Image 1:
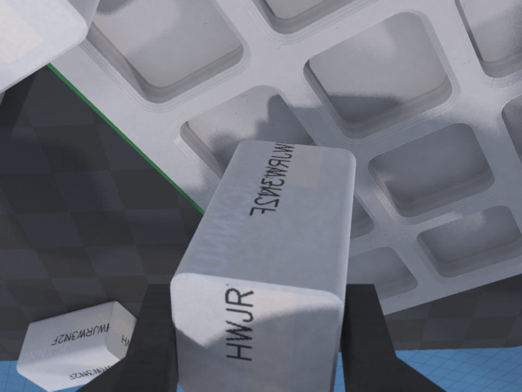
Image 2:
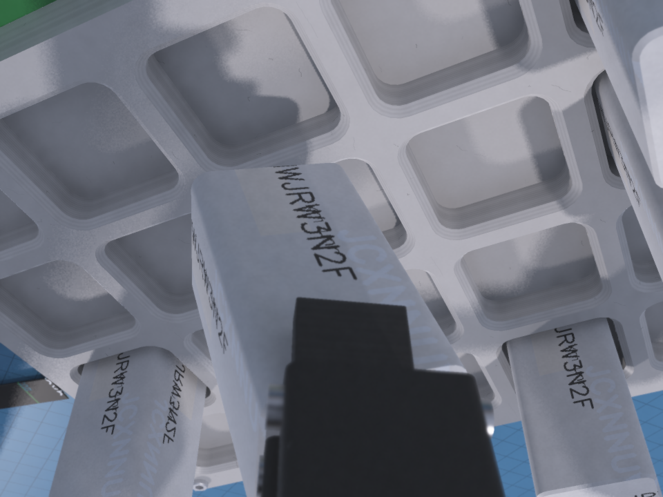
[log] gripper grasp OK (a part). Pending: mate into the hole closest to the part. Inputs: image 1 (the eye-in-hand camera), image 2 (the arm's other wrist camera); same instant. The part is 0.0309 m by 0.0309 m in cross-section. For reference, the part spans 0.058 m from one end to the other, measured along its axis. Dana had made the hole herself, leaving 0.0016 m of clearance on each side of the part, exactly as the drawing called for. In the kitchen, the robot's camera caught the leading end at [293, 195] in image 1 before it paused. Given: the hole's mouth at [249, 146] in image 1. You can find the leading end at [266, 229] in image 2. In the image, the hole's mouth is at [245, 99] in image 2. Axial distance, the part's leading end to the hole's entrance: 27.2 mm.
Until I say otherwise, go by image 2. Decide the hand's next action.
Swing the part's tail end 16 degrees to the left and 11 degrees further from the camera, pivoting on its leading end. Roll it 32 degrees anticlockwise, as seen from its tail end. Shift the part 7.3 mm to the left and 11.9 mm nearer to the camera. Then guide it straight in.
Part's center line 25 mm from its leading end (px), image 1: [279, 248]
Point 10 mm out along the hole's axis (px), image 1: [249, 169]
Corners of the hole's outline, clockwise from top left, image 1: [171, 133], [268, 83], [324, 159], [234, 198]
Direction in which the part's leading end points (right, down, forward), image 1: [0.17, -0.49, 0.85]
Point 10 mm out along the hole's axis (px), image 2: [241, 127]
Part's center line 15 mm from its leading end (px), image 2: [285, 275]
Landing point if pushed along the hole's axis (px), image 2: [273, 145]
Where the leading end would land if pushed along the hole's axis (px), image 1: [289, 129]
